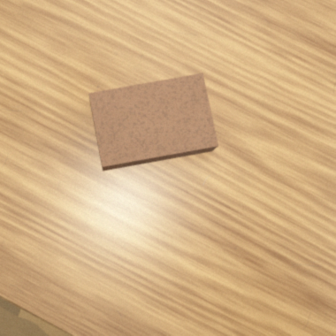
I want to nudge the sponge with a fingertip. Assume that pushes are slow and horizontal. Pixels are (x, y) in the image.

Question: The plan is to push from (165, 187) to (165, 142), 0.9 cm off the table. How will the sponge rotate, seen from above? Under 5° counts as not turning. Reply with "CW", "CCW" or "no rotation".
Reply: CCW
